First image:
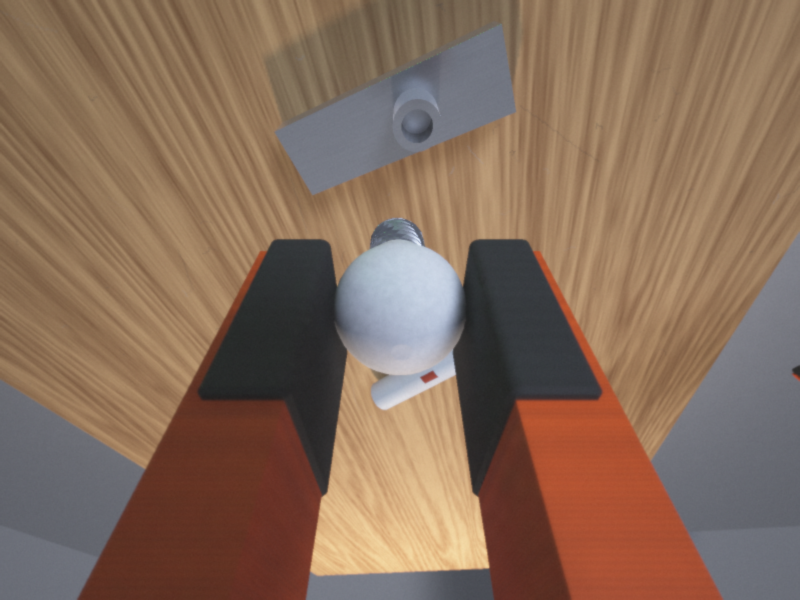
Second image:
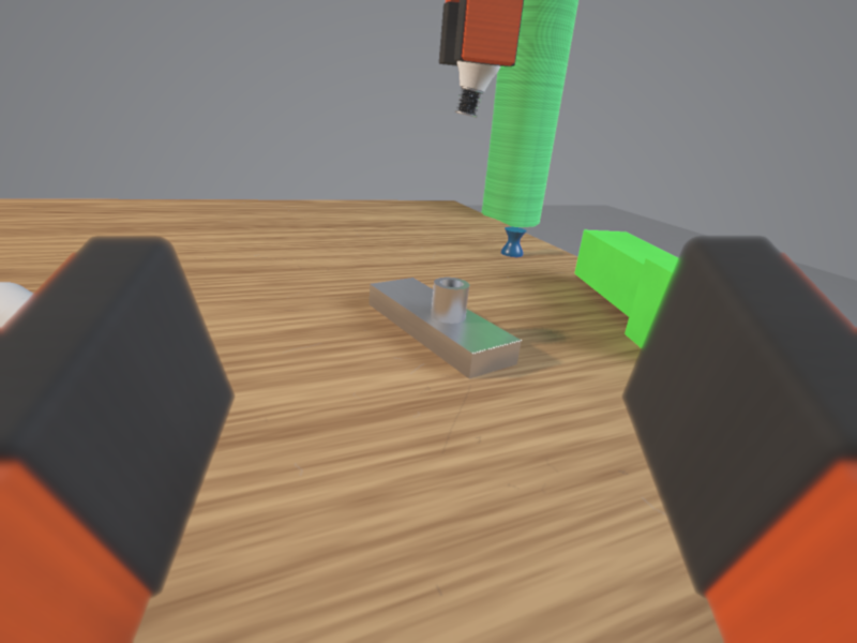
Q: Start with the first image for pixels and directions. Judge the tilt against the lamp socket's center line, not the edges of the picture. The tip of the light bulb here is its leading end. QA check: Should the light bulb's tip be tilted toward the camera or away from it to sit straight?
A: The tip should be tilted 8° toward the camera.

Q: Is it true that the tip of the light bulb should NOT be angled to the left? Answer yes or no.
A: yes

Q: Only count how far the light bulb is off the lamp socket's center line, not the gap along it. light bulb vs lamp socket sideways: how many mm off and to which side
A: 7.5 mm, left

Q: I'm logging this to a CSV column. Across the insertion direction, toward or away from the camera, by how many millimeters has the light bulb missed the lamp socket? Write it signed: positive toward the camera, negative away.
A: 0.7

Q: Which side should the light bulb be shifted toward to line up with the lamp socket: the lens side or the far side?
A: the far side

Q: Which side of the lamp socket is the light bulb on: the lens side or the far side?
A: the lens side
